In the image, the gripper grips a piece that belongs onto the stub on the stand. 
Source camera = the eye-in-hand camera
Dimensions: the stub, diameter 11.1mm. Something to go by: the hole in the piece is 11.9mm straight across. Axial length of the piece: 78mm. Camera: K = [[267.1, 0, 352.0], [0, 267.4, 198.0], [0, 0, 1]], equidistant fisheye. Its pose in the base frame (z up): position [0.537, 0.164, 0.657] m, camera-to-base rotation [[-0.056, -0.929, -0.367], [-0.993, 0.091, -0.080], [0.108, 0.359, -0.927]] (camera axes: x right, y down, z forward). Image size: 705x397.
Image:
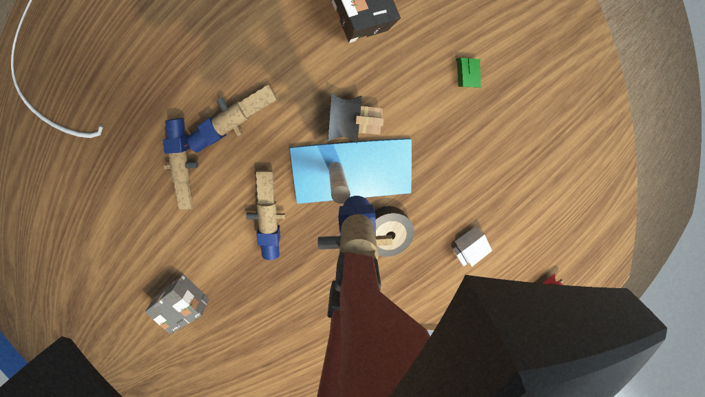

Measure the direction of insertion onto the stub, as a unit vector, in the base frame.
[0.00, 0.00, -1.00]
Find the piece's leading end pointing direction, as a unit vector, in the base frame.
[-0.02, -0.10, -0.99]
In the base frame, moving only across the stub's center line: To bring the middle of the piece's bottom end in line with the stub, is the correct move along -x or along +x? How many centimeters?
+x, 0.84 cm
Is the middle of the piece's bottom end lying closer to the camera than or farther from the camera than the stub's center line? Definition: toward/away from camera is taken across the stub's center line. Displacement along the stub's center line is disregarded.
Farther
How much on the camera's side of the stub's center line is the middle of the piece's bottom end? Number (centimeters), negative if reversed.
-0.98
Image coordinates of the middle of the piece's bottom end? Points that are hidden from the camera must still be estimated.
[356, 208]
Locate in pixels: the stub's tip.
[340, 194]
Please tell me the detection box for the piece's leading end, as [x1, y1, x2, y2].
[342, 195, 370, 221]
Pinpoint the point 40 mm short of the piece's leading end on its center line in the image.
[358, 242]
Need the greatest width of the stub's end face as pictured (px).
19 px
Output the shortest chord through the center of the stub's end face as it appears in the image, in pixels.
18 px
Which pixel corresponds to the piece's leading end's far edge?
[359, 220]
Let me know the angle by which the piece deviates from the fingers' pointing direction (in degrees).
0°
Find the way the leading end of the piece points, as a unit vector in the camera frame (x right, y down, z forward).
[0.00, -0.35, 0.94]
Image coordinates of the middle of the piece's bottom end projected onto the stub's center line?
[341, 196]
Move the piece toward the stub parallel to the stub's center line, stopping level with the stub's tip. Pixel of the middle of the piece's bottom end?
[356, 206]
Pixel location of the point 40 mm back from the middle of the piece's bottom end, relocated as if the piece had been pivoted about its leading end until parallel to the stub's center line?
[367, 243]
